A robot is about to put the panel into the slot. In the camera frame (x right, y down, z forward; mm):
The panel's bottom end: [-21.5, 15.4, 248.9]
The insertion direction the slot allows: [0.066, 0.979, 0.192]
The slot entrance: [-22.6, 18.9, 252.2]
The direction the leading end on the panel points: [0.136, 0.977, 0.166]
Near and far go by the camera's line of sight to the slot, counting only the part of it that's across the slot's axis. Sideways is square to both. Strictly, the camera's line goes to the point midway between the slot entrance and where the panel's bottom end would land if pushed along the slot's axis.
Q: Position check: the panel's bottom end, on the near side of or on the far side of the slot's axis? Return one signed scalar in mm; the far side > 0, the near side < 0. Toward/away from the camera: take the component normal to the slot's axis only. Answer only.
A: -2.7
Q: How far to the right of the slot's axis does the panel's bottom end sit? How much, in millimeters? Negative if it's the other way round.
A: 1.1
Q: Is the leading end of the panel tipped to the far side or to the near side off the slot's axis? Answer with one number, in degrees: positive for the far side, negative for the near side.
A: -1.9
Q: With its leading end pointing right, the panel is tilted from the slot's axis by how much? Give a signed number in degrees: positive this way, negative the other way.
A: 3.9
